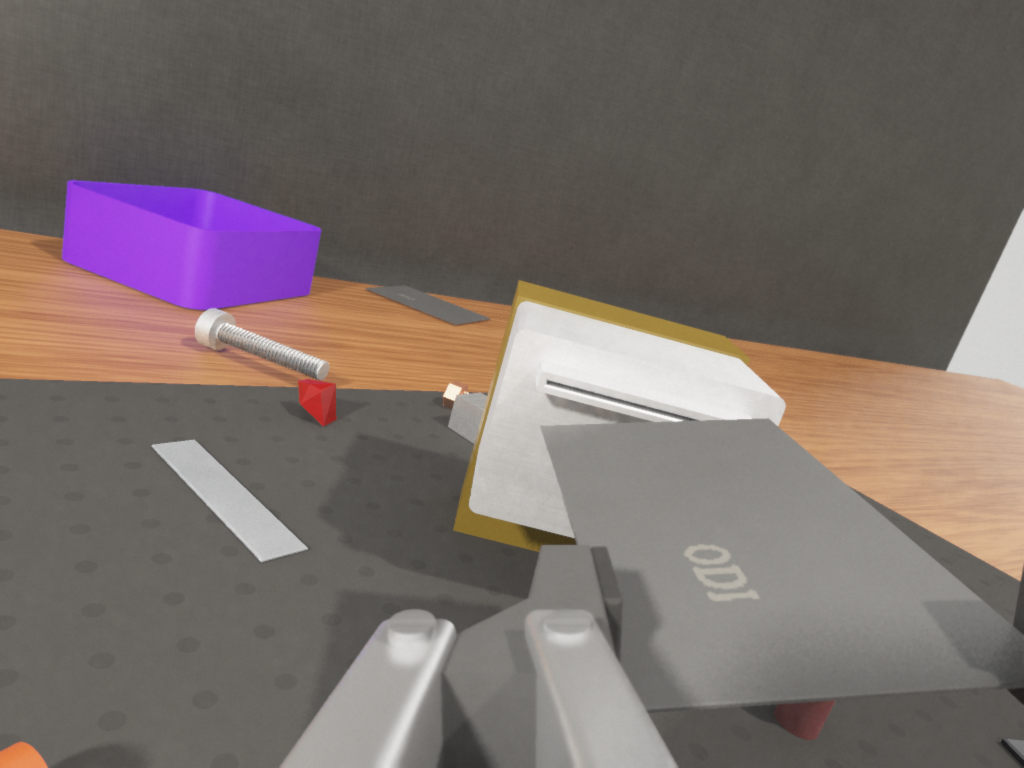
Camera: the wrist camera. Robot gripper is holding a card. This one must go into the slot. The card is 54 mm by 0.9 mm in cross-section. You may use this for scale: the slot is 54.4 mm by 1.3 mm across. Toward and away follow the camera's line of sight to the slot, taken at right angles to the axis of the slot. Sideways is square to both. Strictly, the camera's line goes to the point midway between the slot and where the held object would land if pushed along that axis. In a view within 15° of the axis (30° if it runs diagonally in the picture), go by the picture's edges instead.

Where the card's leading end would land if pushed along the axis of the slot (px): x=644, y=400
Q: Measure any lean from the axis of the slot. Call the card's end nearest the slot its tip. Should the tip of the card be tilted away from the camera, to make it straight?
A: Yes
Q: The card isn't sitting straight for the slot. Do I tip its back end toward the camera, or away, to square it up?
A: Toward
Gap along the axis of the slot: 16.4 mm
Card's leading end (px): x=655, y=423
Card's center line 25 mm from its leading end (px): x=690, y=470
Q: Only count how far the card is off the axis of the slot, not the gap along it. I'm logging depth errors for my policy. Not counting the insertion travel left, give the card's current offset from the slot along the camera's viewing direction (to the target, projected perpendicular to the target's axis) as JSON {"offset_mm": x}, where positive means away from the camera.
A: {"offset_mm": -2.9}
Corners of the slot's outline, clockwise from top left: x=551, y=381, x=747, y=433, x=745, y=438, x=550, y=386
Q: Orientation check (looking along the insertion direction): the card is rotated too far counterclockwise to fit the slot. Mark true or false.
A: True
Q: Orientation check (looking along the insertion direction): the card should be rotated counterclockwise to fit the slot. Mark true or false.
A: False
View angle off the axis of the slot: 22°
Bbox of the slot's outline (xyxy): [550, 381, 747, 438]
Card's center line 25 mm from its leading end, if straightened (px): x=676, y=468
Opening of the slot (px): x=649, y=410
